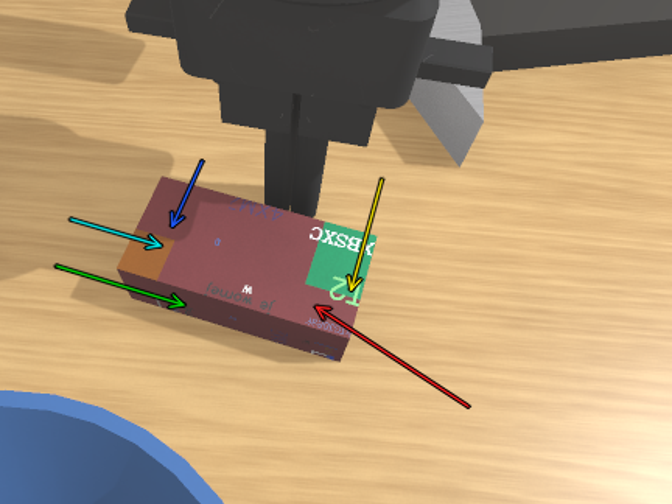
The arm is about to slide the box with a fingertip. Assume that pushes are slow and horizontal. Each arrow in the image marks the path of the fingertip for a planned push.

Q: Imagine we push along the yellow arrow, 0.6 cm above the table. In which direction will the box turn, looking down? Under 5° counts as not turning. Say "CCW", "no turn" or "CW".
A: CW
